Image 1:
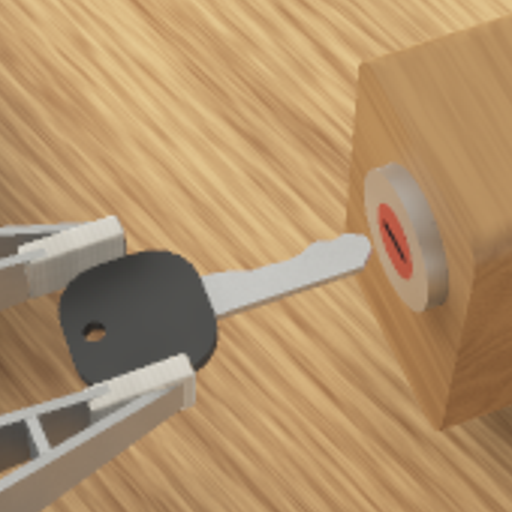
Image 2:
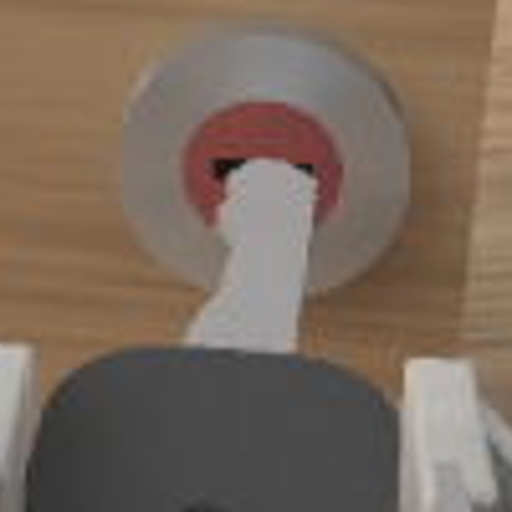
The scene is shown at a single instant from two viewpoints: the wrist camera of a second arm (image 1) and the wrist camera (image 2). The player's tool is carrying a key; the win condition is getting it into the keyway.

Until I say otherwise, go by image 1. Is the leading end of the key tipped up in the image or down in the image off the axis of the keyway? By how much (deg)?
0°
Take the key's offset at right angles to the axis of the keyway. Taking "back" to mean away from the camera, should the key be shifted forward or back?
back
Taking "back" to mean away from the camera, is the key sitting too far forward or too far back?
too far forward
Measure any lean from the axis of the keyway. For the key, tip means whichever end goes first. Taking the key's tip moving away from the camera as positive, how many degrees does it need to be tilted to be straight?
4°
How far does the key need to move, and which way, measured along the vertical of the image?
0.9 mm toward the bottom
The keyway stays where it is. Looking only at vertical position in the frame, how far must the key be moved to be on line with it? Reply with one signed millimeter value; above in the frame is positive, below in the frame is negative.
-0.9 mm
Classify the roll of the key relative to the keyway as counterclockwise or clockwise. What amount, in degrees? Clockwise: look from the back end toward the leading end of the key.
Counterclockwise, 2°
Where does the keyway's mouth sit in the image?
(394, 241)
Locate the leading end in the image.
(369, 244)
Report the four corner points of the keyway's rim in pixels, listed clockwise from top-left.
(384, 218), (405, 257), (404, 264), (384, 225)
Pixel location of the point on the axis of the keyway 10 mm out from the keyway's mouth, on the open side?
(344, 258)
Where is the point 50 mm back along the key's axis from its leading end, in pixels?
(103, 333)
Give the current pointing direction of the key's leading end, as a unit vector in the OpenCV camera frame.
[0.94, -0.31, 0.11]
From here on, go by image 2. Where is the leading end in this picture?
(269, 169)
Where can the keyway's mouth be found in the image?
(262, 172)
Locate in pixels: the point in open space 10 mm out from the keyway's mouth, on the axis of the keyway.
(257, 223)
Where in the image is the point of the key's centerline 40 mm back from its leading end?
(220, 440)
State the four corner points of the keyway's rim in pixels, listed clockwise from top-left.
(213, 157), (312, 164), (310, 187), (212, 179)
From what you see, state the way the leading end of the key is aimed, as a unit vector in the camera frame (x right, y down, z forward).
[0.11, -0.42, 0.90]
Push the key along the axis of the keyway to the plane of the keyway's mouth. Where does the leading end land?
(271, 142)
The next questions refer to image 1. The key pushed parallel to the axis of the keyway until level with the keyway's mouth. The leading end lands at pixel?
(397, 235)
